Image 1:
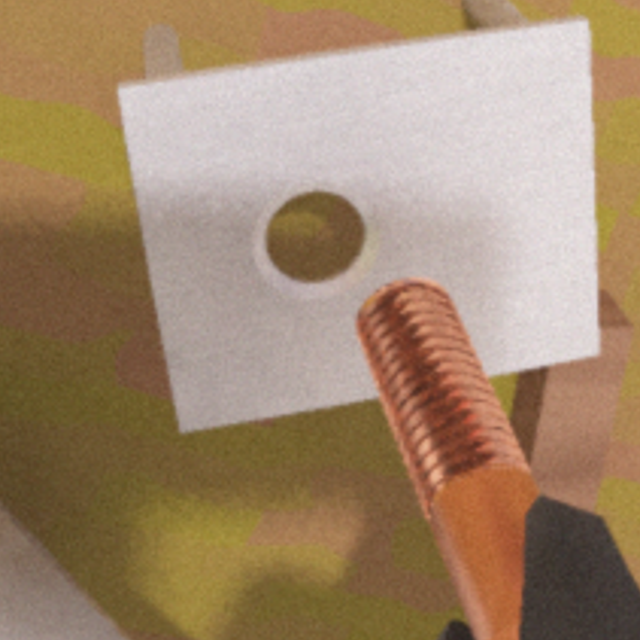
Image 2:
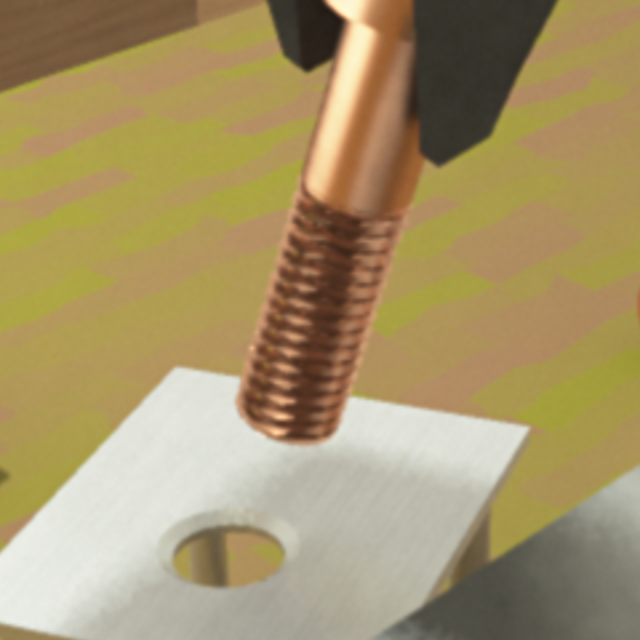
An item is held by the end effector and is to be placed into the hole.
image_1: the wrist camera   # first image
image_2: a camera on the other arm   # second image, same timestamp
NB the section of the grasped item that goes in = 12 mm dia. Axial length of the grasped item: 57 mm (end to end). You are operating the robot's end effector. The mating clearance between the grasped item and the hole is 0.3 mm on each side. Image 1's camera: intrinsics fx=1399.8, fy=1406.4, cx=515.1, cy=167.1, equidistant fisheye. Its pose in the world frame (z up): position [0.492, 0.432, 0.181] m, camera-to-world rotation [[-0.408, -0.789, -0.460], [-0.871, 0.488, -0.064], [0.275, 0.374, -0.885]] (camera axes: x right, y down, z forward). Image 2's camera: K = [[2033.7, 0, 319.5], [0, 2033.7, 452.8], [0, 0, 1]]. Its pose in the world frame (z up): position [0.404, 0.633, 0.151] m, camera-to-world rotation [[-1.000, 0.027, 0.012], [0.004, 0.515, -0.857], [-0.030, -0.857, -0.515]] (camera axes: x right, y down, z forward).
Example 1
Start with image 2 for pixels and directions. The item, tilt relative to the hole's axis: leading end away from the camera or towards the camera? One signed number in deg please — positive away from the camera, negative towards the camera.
4

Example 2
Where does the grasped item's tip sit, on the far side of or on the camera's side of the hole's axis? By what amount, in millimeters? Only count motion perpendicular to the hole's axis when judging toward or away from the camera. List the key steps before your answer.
Image 2: leading end at [286, 416], hole at [227, 547]
Image 1: leading end at [402, 313], hole at [316, 241]
Let g be the gap along the axis, d the offset away from image 2's camera, and s the offset to the right in image 2
s ≈ 7.2 mm
In image 2 it looks 13.7 mm out along the axis: 0.83 g + 0.55 d - 0.01 s = 13.7
In image 1 it looks 6.6 mm across the axis (right is positive): 0.97 d + 0.24 s = 6.6
Solving: g = 13.3 mm, d = 5.0 mm
=> 5.0 mm to the far side

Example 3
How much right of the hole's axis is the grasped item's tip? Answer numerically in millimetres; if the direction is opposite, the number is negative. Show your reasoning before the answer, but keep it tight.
Leading end at [286, 416], hole at [227, 547]
Gap along the axis ≈ 13.2 mm
Pushed straight in, it lands at [291, 518]
Its miss has a component of 64.7 px right
Scale that way ≈ 9.04 px/mm
Offset = 64.7 / 9.04 = 7.2 mm
=> 7.2

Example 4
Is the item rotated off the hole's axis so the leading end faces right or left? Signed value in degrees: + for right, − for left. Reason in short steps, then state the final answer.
Leading end at [286, 416]
30 mm back along its center line: [360, 174]
If it were straight, that would be at [275, 158]
The difference has a component of 83.9 px right
At about 9.92 px/mm, that's 83.9 / 9.92 = 8.5 mm
Its tail end leans asin(8.5 / 30) = 16° that way, so its leading end points left
=> -16
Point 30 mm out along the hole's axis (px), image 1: [360, 365]
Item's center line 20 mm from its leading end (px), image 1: [455, 441]
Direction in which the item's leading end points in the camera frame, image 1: [-0.34, -0.61, 0.72]
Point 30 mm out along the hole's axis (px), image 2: [212, 302]
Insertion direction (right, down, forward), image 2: [0.03, 0.86, 0.51]
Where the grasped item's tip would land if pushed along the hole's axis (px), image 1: [380, 263]

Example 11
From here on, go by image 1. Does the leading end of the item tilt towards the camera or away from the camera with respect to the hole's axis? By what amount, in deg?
17 degrees towards

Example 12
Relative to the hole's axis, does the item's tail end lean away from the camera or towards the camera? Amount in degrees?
17 degrees away
